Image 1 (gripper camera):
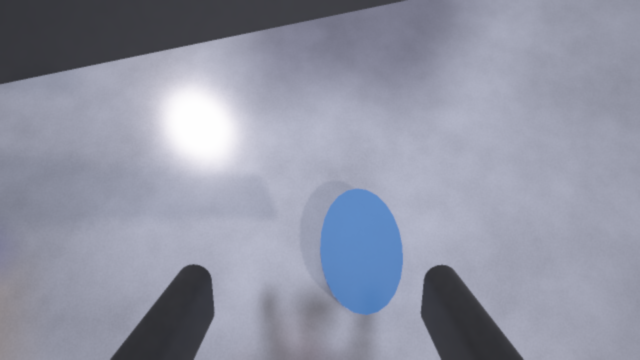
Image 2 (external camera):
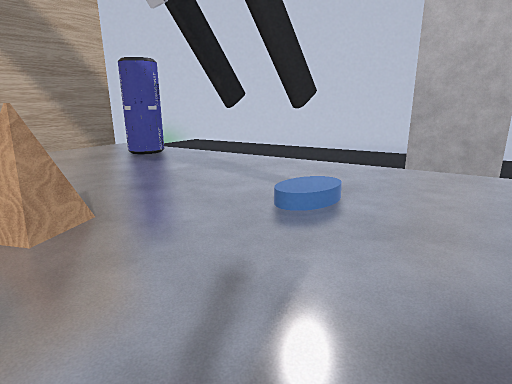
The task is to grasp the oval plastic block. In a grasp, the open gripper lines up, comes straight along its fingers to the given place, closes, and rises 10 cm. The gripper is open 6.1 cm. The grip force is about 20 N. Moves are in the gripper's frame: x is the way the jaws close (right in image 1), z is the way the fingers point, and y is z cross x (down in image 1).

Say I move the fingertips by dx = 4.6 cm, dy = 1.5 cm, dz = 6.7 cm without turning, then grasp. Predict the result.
A finger hits the oval plastic block on the way in.
